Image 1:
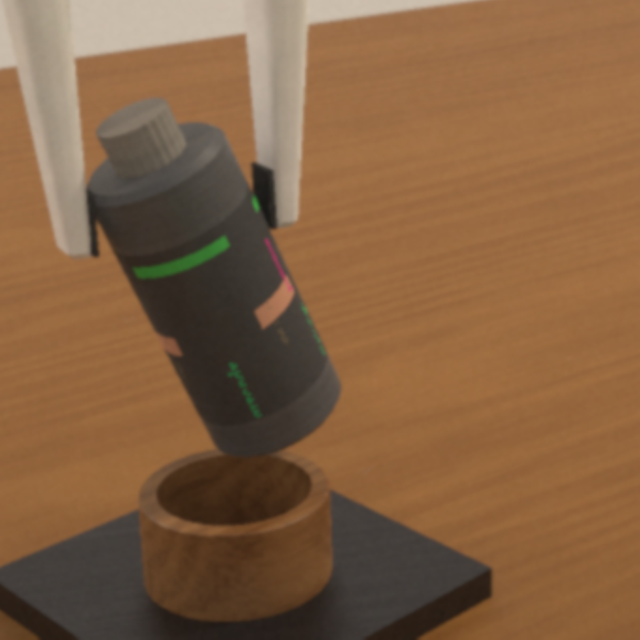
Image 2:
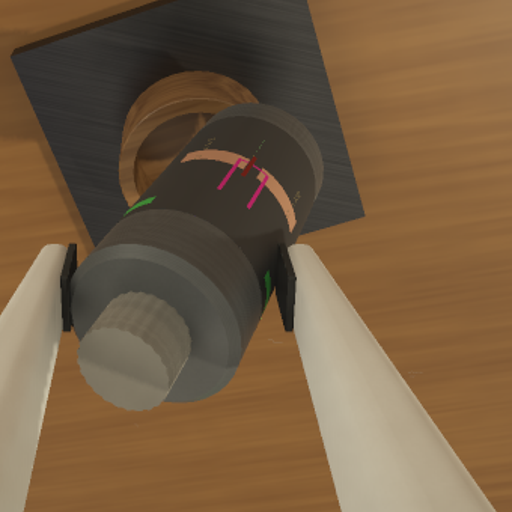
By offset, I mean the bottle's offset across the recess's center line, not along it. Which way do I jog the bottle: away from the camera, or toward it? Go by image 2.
away

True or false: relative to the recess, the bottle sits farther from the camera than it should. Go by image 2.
False

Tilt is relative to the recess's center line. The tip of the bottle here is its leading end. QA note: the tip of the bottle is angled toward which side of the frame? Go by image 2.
Right

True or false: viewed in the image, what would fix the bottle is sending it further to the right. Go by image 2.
False

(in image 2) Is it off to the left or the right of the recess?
right
